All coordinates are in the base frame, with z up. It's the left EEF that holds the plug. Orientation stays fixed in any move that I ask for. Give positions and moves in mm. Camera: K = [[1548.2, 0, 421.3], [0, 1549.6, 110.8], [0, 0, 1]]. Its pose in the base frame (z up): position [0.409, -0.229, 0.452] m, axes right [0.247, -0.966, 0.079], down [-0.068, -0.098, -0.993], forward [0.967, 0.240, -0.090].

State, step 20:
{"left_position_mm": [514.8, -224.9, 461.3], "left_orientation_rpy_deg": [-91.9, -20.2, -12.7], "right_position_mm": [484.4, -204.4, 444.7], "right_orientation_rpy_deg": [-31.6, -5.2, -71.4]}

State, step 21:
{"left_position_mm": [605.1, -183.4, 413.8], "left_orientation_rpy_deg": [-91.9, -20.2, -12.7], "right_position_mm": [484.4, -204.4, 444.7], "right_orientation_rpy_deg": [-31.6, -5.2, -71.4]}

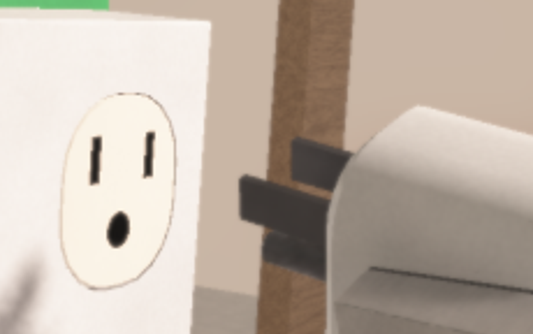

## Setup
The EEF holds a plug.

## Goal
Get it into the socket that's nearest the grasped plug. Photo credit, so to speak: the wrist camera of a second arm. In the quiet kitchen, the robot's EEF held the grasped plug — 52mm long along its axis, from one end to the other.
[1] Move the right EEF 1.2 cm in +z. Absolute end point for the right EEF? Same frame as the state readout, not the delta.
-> [484.4, -204.4, 456.7]

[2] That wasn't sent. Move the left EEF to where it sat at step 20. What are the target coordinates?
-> [514.8, -224.9, 461.3]

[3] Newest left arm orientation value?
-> [-91.9, -20.2, -12.7]

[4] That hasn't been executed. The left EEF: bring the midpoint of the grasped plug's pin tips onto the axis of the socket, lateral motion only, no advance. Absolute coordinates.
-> [610.3, -184.6, 411.7]
